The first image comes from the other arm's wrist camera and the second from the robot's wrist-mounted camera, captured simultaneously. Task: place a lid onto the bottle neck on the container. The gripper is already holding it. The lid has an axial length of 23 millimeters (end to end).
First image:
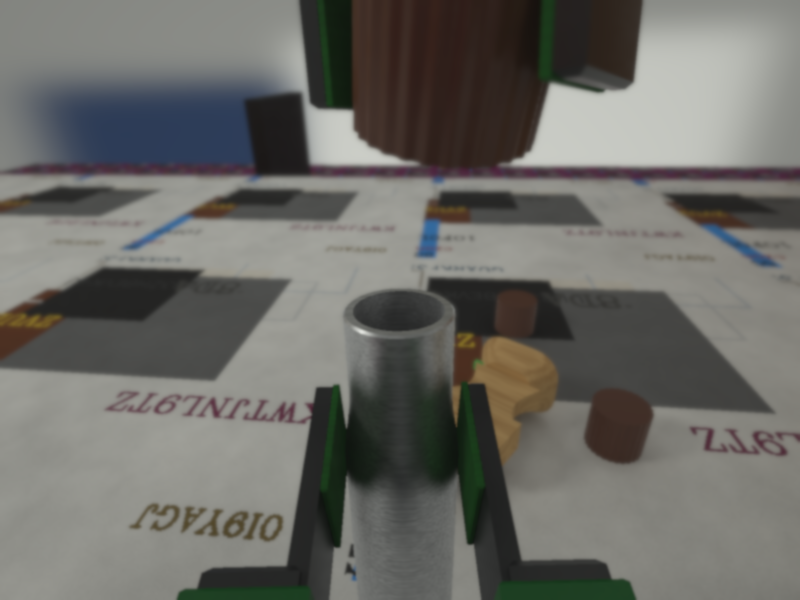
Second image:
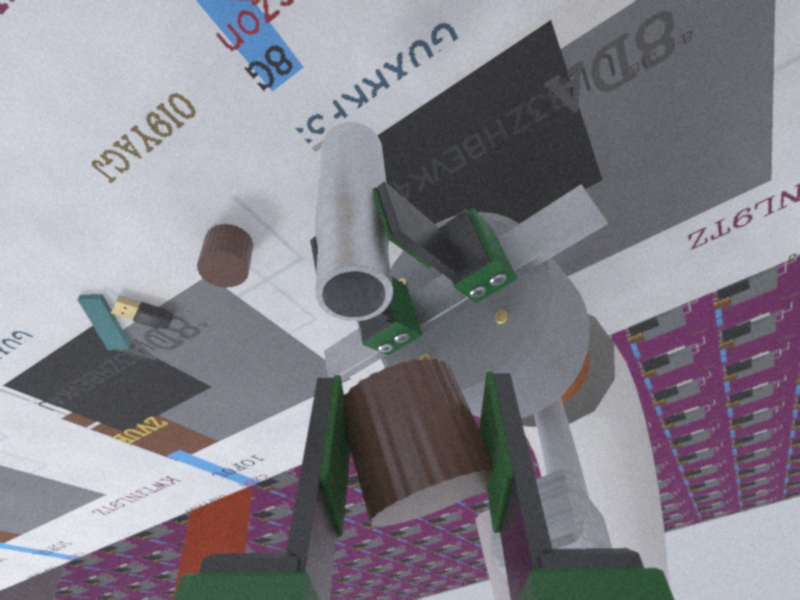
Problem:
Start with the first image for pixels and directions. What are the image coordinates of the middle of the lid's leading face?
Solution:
(443, 129)
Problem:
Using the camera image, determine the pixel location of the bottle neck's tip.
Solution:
(398, 309)
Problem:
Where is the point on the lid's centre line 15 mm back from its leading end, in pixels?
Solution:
(459, 3)
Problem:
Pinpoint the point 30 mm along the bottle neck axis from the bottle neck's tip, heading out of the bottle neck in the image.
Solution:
(395, 132)
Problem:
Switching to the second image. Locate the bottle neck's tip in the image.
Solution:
(354, 295)
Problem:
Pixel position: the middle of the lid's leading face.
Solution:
(396, 391)
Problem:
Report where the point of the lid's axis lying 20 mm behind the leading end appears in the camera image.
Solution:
(430, 484)
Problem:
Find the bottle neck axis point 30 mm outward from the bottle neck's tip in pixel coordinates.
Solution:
(355, 391)
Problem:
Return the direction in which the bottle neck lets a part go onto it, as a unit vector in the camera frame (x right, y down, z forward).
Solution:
[-0.08, -0.69, 0.72]
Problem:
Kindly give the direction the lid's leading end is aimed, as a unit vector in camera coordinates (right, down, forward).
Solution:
[-0.32, -0.77, 0.55]
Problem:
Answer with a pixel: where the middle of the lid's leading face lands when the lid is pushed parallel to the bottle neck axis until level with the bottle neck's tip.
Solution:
(387, 293)
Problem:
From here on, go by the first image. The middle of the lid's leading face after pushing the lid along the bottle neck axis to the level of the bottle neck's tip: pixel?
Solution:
(439, 322)
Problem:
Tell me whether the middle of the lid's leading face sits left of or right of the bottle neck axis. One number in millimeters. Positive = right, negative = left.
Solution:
7
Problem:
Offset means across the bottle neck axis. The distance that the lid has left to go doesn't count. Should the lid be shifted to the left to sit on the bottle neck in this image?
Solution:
Yes
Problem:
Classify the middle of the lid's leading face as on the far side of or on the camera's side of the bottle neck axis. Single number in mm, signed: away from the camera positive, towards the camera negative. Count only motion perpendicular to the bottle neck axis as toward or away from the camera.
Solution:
-5
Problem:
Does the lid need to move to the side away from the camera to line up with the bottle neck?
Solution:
Yes
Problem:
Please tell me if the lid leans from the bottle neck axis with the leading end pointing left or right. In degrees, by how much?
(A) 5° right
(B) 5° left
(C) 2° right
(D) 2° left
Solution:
B
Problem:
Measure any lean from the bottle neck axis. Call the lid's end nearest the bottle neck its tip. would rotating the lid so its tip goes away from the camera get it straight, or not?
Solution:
no
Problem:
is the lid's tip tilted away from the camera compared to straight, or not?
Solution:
yes
